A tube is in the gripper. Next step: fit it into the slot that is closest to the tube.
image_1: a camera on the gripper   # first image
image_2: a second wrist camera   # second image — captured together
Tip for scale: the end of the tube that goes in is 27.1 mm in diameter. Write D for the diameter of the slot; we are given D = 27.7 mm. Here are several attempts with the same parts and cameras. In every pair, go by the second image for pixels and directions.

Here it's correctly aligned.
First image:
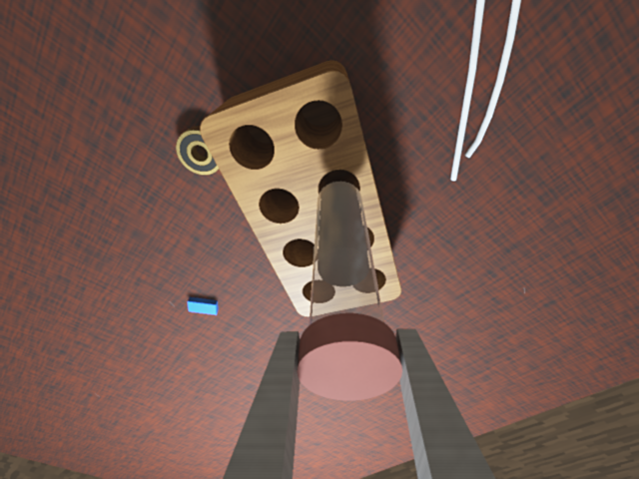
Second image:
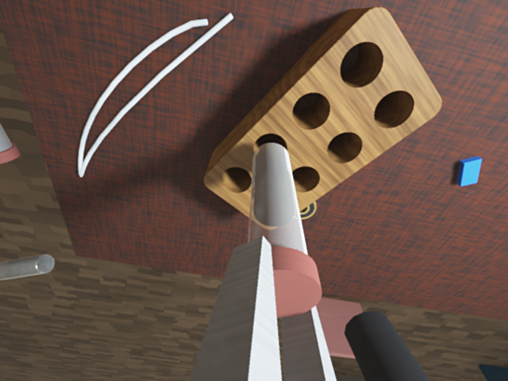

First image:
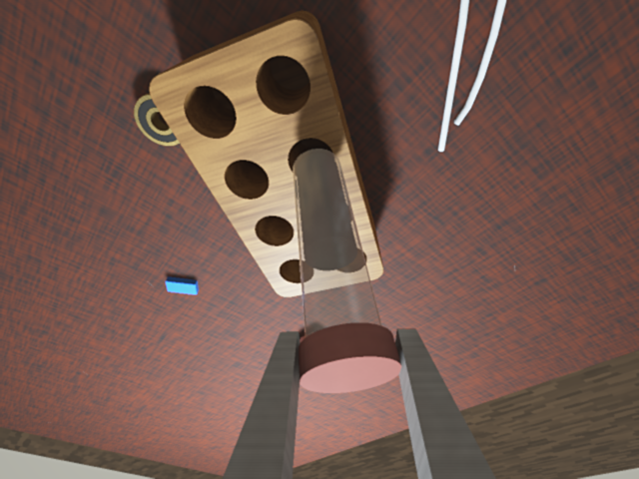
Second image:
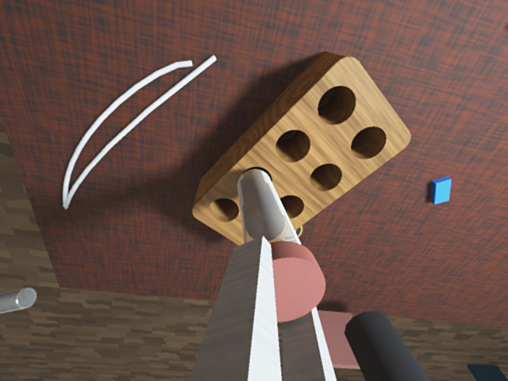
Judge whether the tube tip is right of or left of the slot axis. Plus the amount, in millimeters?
Left, 2 mm
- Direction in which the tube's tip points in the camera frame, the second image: [-0.10, -0.39, 0.92]
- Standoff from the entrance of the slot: 11 mm

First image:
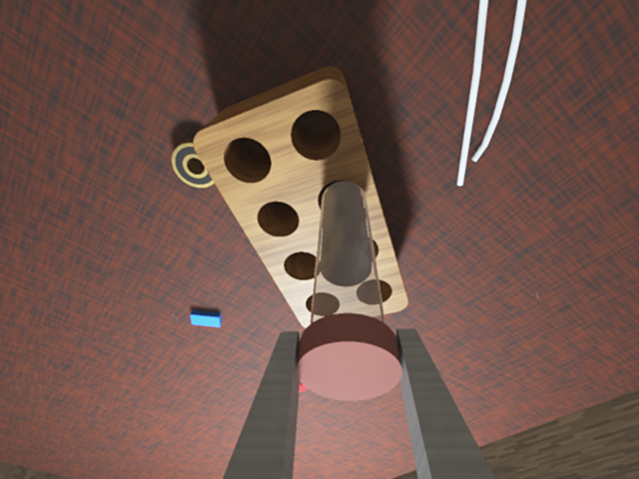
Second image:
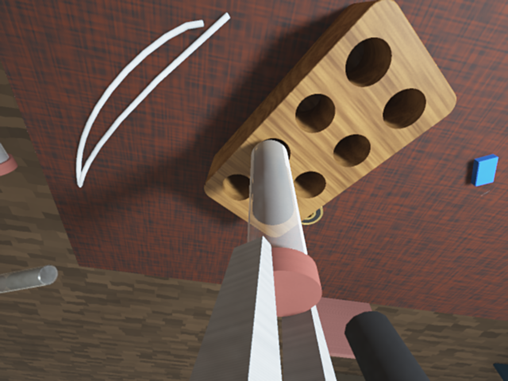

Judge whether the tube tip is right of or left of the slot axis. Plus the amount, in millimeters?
Left, 3 mm
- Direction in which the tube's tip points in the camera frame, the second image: [0.01, -0.60, 0.80]
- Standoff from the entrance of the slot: 4 mm
